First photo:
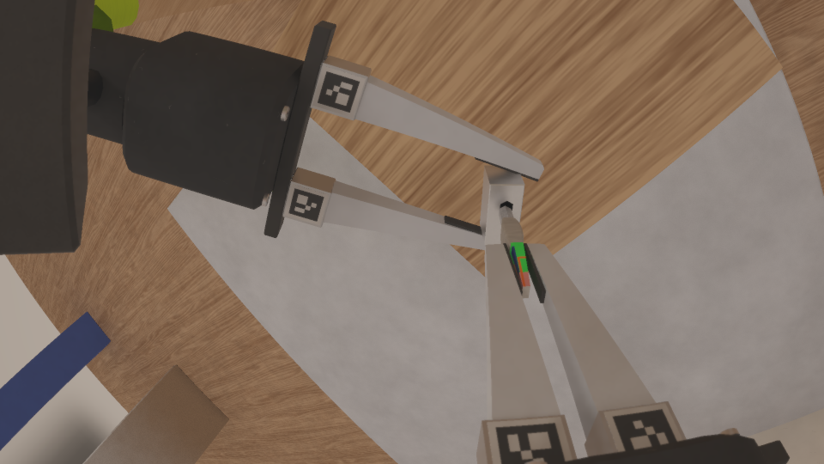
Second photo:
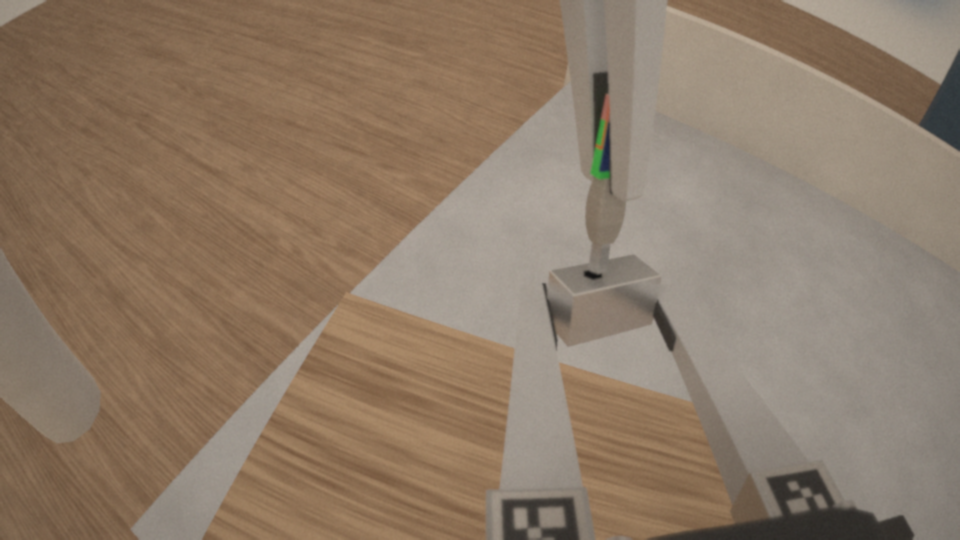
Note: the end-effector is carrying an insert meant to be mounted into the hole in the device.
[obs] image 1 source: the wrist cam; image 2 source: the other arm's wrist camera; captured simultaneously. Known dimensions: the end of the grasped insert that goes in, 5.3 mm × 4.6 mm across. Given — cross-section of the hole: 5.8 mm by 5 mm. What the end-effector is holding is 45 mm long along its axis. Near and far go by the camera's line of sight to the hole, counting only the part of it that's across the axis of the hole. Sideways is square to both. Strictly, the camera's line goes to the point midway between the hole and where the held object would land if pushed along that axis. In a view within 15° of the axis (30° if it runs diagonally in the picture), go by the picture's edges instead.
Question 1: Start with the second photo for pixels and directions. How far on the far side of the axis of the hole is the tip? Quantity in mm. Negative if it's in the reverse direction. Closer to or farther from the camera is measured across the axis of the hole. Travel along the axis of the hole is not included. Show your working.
The second photo: tip at [597, 268], hole at [592, 274]
The first photo: tip at [504, 211], hole at [506, 207]
Let g be the gap along the axis, d the offset away from the second photo's camera, and s the offset to the right in the second photo
s ≈ 1.0 mm
In the second photo it looks 1.6 mm out along the axis: 0.87 g + 0.49 d = 1.6
In the first photo it looks -1.1 mm across the axis (right is positive): 0.56 d - 0.83 s = -1.1
Solving: g = 2.1 mm, d = -0.5 mm
=> -0.5
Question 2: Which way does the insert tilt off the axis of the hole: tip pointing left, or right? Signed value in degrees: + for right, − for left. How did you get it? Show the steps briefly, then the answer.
Tip at [597, 268]
20 mm back along its center line: [606, 197]
If it were straight, that would be at [605, 197]
The difference has a component of 1.2 px right
At about 4.09 px/mm, that's 1.2 / 4.09 = 0.3 mm
Its tail end leans asin(0.3 / 20) = 1° that way, so its tip points left
=> -1
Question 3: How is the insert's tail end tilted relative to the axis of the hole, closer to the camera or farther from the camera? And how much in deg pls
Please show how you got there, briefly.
Tip at [597, 268]
20 mm back along its center line: [606, 197]
If it were straight, that would be at [605, 197]
The difference has a component of 0.3 px closer to the camera
At about 1.46 px/mm, that's 0.3 / 1.46 = 0.2 mm
Its tail end leans asin(0.2 / 20) = 1° that way, so its tip points farther from the camera
=> Closer, 1°
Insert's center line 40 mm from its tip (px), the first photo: [522, 280]
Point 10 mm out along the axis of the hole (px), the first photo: [510, 221]
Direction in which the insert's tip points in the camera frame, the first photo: [0.02, -0.57, 0.82]
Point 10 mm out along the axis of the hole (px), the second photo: [596, 240]
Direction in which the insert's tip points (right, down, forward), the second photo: [-0.01, 0.86, 0.50]
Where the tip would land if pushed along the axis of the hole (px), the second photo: [596, 275]
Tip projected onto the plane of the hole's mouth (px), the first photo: [503, 208]
